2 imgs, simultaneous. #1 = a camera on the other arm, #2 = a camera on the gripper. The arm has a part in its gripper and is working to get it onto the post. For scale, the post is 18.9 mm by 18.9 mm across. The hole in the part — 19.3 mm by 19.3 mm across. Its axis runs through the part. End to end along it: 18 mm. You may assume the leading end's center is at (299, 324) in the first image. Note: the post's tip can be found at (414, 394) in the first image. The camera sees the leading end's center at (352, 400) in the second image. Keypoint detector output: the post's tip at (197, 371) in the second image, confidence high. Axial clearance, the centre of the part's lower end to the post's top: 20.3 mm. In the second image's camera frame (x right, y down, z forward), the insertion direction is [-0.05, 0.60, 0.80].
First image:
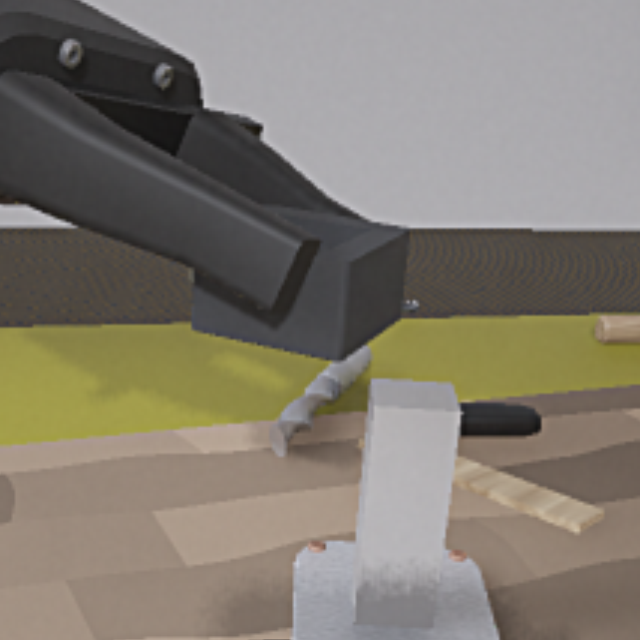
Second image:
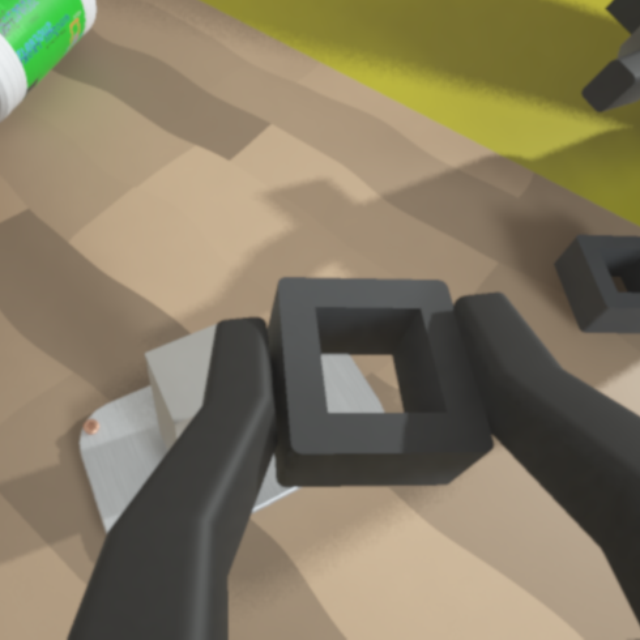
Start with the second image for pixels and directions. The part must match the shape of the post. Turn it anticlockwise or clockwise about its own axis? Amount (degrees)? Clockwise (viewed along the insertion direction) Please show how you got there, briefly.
Across its leading end, its midline runs from (270, 400) to (432, 400)
Matched to the post, that would run from (280, 434) to (418, 369)
So it's rolled about 24° clockwise
Answer: 24 degrees anticlockwise

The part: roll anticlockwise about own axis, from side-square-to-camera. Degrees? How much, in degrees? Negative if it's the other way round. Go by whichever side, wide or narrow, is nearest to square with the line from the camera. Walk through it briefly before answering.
Across its leading end, its midline runs from (270, 400) to (432, 400)
Square to the camera, that would run from (282, 356) to (428, 448)
So it's rolled about 36° anticlockwise
Answer: 36

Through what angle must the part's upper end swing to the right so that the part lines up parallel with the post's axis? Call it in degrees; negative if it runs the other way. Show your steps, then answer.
Leading end at (352, 400)
10 mm back along its center line: (365, 378)
If it were straight, that would be at (363, 379)
The difference has a component of 1.7 px to the right
At about 5.68 px/mm, that's 1.7 / 5.68 = 0.3 mm
Its upper end leans asin(0.3 / 10) = 2° that way, so its leading end points to the left
Answer: -2

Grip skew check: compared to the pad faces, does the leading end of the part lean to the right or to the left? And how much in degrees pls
11 degrees left

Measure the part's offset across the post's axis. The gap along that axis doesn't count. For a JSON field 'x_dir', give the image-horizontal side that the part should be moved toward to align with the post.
left

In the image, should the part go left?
Yes

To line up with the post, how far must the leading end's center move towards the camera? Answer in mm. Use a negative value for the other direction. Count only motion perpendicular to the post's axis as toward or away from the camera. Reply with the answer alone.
-7.7
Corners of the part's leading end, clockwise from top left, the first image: (188, 330), (264, 291), (403, 319), (341, 363)
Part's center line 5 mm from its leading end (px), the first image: (301, 299)
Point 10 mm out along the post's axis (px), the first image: (419, 351)
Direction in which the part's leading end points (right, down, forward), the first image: [-0.06, 0.89, 0.45]
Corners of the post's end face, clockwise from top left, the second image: (144, 353), (216, 323), (251, 389), (174, 424)
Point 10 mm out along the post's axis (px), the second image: (196, 352)
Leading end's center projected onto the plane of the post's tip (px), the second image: (334, 435)
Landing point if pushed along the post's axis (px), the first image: (293, 420)
